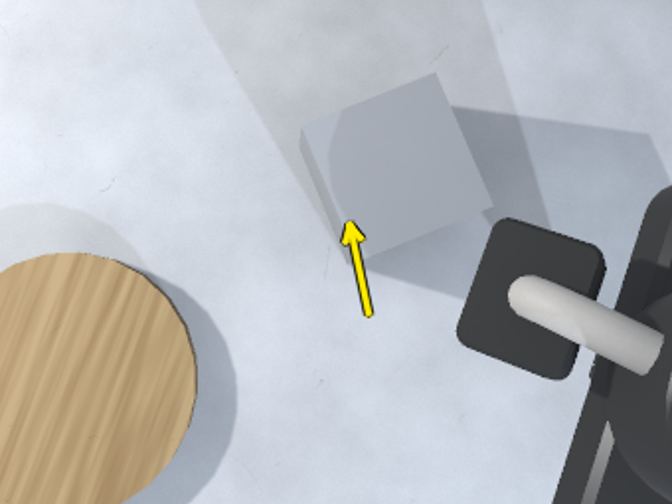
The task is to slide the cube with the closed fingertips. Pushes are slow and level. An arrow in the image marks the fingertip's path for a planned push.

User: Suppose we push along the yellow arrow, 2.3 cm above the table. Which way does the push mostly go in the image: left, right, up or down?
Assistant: up

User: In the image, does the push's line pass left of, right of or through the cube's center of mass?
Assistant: Left of it

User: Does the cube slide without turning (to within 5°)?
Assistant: No.
